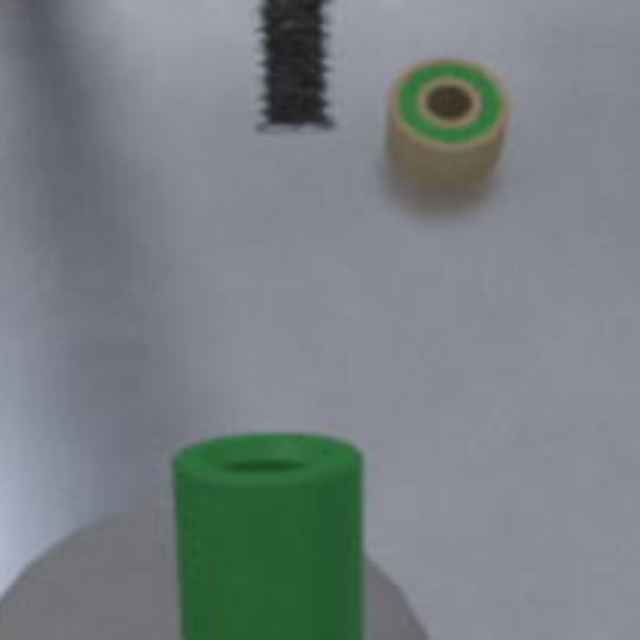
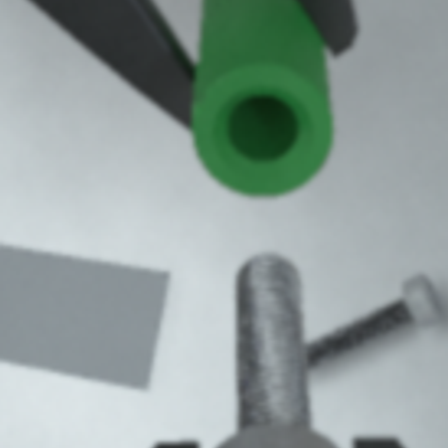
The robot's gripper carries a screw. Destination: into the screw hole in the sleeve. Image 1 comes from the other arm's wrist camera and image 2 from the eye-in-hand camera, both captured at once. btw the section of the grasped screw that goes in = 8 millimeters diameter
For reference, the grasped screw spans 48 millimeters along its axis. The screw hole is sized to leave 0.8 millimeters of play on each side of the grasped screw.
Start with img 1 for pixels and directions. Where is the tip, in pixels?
[295, 131]

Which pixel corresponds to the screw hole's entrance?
[267, 454]

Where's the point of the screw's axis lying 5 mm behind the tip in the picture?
[294, 72]

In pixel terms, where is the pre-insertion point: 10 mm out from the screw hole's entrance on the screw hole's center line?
[264, 349]

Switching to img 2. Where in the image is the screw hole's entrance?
[263, 134]

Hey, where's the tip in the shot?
[267, 281]

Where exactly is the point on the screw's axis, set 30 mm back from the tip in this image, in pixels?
[274, 421]

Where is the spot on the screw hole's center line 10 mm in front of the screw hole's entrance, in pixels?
[263, 165]

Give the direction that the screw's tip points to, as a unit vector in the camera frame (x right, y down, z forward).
[-0.03, -0.58, 0.82]

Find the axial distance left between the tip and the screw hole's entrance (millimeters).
28.8 mm

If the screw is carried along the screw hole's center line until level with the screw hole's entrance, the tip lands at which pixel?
[266, 180]

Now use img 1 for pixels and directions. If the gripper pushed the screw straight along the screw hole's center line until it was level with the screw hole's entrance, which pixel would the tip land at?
[301, 439]

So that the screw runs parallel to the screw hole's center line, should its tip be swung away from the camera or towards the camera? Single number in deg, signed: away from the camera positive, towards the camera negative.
1

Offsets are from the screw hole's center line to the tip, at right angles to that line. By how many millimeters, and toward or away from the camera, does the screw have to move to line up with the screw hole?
5.6 mm toward the camera.

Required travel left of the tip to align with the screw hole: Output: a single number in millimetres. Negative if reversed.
3.4

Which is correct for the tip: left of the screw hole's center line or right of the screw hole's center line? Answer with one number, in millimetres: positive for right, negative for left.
3.4

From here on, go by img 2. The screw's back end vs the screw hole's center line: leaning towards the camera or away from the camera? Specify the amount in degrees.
away, 1 deg
